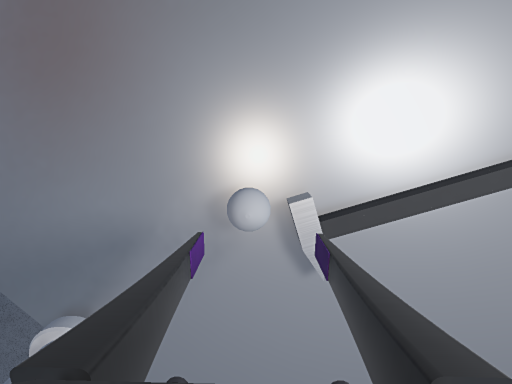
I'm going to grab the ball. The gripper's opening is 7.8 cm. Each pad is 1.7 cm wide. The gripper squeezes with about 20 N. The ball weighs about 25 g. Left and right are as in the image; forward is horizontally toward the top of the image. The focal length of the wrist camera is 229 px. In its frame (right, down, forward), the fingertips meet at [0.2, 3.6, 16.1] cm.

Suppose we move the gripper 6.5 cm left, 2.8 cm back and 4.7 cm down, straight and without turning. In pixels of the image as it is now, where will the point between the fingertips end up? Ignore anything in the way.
[189, 249]

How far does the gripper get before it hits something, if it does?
All the way
